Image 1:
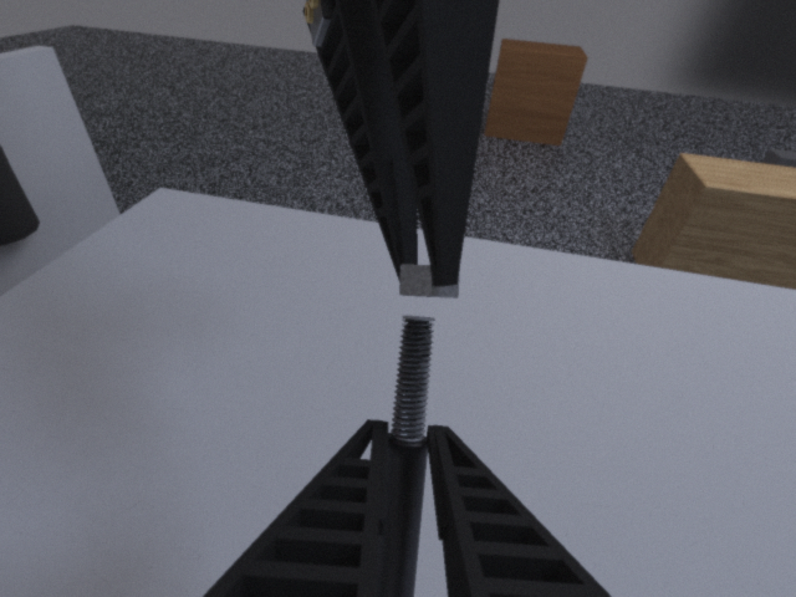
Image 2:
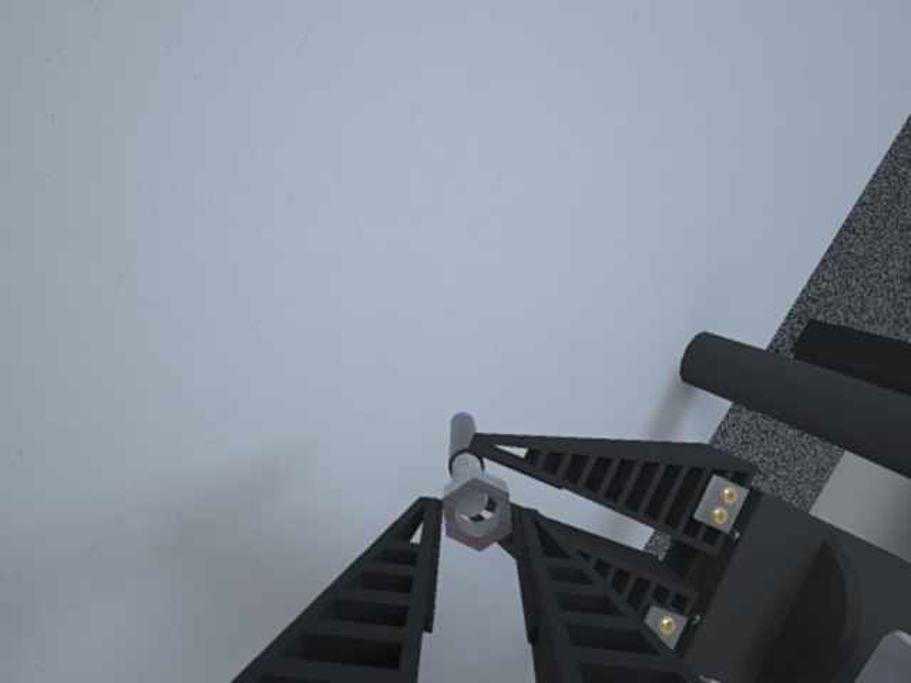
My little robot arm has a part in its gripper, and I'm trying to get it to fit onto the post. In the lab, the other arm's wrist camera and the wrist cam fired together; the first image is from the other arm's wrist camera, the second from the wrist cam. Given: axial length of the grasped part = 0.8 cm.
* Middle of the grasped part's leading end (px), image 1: (427, 296)
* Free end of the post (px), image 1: (418, 316)
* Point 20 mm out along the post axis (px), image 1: (425, 247)
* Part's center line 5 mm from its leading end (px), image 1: (428, 279)
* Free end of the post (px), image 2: (469, 499)
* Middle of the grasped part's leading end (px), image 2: (476, 501)
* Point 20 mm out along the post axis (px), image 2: (471, 527)
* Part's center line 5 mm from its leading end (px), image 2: (477, 509)
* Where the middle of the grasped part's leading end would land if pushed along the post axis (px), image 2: (475, 494)
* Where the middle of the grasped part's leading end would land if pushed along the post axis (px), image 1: (425, 317)

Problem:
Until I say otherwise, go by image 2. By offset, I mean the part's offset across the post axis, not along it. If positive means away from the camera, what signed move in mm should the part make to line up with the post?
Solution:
+1.2 mm

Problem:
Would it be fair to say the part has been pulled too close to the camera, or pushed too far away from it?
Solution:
pulled

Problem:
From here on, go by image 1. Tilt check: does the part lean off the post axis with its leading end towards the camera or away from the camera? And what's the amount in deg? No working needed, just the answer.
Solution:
Away, 1°
